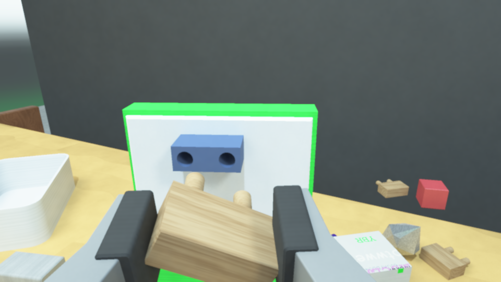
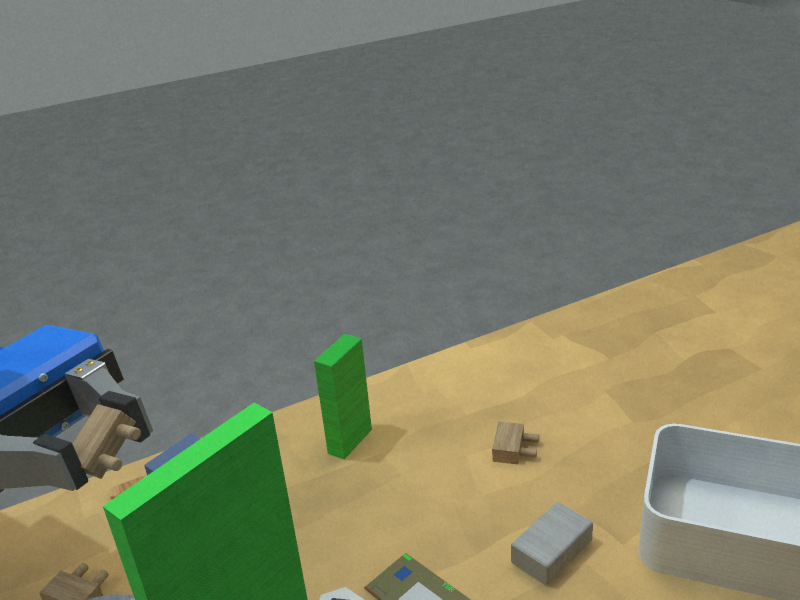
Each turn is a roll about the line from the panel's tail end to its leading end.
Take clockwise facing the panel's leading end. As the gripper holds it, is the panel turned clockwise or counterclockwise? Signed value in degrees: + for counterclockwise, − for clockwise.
+27.6
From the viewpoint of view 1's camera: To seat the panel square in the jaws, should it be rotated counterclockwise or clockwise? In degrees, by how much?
27.6° counterclockwise
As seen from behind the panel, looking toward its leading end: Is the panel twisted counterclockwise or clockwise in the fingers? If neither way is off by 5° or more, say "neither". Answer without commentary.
Clockwise
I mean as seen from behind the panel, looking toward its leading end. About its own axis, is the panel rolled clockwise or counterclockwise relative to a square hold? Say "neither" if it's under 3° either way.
Clockwise
